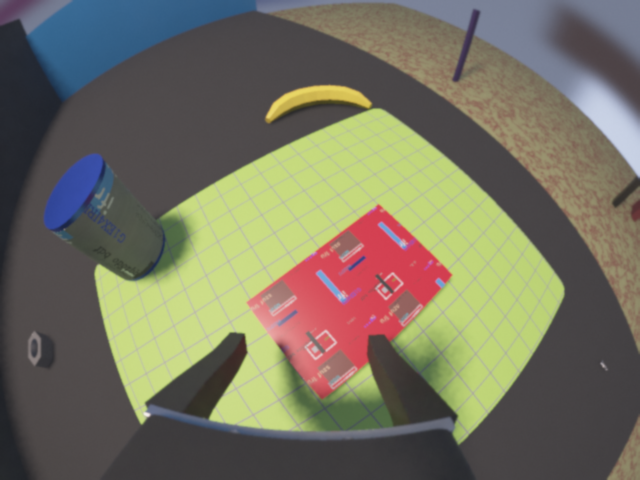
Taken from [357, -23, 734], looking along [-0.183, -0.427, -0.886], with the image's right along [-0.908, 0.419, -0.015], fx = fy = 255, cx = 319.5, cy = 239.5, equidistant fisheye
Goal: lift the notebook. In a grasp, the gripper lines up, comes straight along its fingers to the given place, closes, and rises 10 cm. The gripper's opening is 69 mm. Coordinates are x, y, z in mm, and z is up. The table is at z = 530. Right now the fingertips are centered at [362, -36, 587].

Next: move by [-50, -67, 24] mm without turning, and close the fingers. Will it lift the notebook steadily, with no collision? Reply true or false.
false

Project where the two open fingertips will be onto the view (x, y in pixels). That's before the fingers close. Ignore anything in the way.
[276, 199] and [390, 199]
